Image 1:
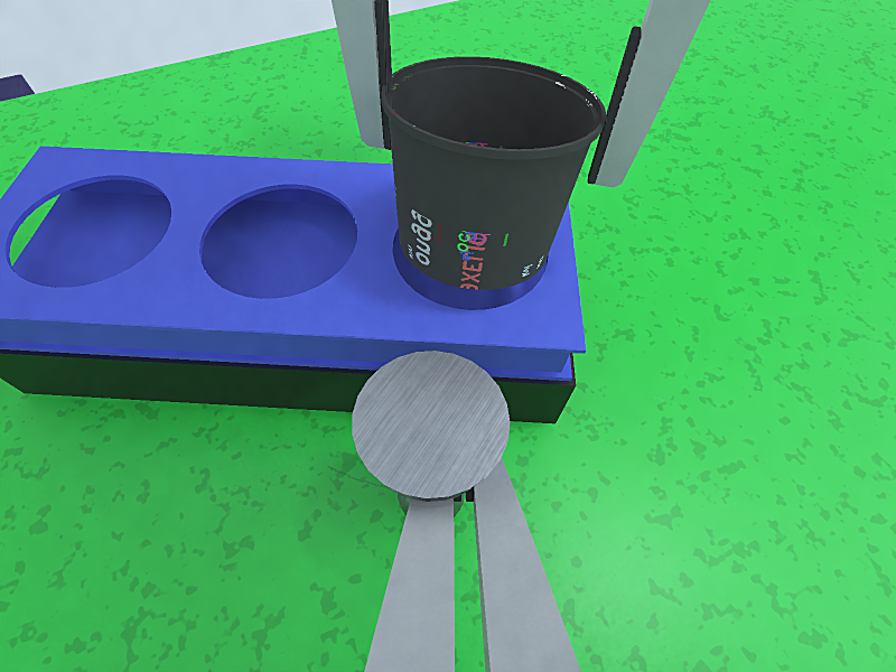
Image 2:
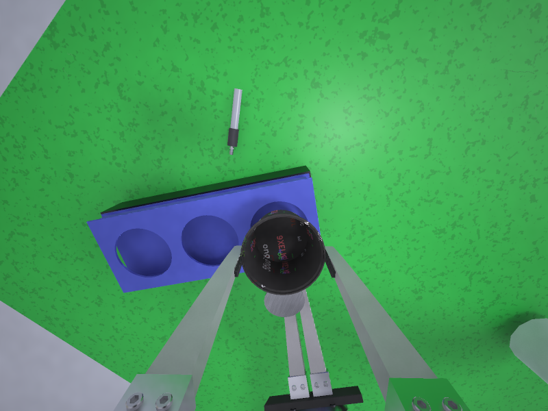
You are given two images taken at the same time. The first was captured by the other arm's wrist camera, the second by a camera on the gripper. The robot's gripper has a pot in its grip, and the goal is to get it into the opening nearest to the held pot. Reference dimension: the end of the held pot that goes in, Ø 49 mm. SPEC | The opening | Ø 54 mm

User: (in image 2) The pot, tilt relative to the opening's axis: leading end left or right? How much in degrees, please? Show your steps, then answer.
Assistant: Leading end at (281, 236)
30 mm back along its center line: (282, 248)
If it were straight, that would be at (282, 254)
The difference has a component of 0.5 px right
At about 1.31 px/mm, that's 0.5 / 1.31 = 0.4 mm
Its rear end leans asin(0.4 / 30) = 1° that way, so its leading end points left
=> 1° left

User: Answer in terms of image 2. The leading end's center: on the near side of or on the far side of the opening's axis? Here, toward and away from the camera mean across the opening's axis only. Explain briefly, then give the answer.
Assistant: Image 2: leading end at (281, 236), opening at (279, 229)
Image 1: leading end at (473, 240), opening at (470, 246)
Let g be the gap along the axis, d the offset away from image 2's camera, and s the offset to the right in image 2
s ≈ 1.3 mm
In image 2 it looks 6.7 mm out along the axis: 0.43 g + 0.9 d - 0.01 s = 6.7
In image 1 it looks 2.3 mm out along the axis: 0.68 g - 0.73 d - 0.08 s = 2.3
Solving: g = 7.6 mm, d = 3.8 mm
=> far side

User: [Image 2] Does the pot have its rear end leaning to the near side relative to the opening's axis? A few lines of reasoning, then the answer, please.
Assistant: If it were straight, the pot would be seen about 27° from end-on
It's seen about 17° from end-on
Its rear end leans 27 - 17 = 10° to the near side, so its leading end points to the far side
=> yes
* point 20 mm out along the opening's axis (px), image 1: (474, 202)
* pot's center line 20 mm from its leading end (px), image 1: (481, 185)
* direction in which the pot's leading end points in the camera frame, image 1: [-0.07, 0.67, 0.74]
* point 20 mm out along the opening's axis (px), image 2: (279, 239)
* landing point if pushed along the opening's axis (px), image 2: (281, 232)
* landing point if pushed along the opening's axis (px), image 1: (472, 255)

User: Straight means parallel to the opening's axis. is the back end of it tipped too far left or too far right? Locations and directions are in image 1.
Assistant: right

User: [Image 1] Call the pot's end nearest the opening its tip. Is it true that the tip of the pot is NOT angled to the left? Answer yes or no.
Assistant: no
